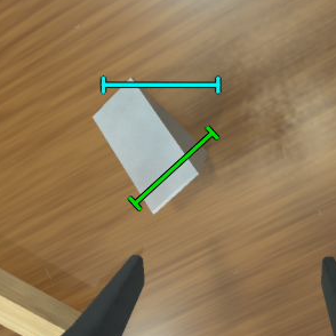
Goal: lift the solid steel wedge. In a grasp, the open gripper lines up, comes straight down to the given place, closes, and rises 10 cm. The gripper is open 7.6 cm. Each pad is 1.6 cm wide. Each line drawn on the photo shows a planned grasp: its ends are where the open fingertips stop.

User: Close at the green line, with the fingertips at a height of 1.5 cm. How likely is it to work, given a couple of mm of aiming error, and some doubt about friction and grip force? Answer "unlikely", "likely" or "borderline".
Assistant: likely
